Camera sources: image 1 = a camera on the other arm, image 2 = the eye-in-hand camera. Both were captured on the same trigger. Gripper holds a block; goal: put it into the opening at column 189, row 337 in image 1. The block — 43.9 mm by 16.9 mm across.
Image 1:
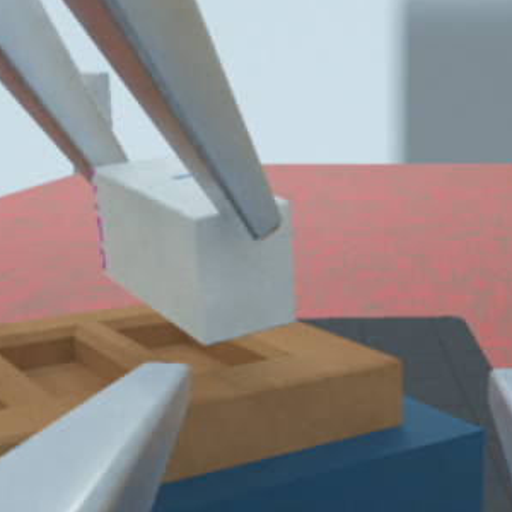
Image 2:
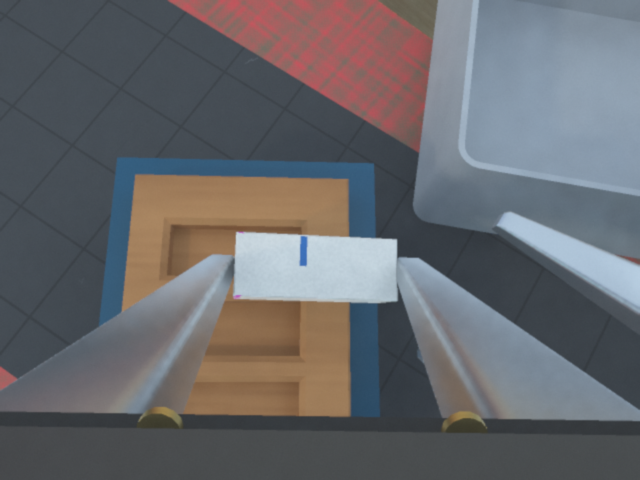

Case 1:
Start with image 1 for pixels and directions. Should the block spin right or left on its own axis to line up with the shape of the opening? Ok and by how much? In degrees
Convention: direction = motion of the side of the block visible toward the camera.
0.6 deg right

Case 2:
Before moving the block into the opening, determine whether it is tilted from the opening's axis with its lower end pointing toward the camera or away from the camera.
Away

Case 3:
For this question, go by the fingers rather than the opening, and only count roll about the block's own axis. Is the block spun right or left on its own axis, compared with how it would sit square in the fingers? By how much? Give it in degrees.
0.5 deg left

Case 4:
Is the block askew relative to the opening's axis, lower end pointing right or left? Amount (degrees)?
2.2 deg right

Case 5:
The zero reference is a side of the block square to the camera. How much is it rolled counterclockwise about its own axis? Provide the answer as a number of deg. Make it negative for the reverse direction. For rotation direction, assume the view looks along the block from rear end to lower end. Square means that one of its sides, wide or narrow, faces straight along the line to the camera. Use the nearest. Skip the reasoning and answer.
23.9

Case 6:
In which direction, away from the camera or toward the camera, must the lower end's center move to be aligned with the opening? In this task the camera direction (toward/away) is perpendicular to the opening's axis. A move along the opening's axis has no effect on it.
Away

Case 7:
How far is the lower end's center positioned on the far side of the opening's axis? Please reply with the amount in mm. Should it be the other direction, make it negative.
-26.2
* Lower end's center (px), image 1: (192, 297)
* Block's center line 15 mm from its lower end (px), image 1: (185, 217)
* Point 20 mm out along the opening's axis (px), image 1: (185, 242)
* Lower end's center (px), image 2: (307, 273)
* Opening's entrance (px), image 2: (234, 249)
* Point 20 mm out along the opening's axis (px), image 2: (227, 234)
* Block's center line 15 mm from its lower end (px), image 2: (314, 268)
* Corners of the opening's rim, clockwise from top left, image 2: (169, 222), (301, 225), (300, 276), (165, 274)
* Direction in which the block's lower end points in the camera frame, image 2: [-0.15, 0.16, 0.98]
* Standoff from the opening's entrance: 14.1 mm
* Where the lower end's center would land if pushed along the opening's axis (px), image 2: (306, 280)
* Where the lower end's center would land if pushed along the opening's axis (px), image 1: (196, 372)

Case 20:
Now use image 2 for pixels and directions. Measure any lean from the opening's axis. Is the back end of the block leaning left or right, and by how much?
Right, 5.8°

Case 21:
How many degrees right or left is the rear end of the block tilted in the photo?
5.8° right.
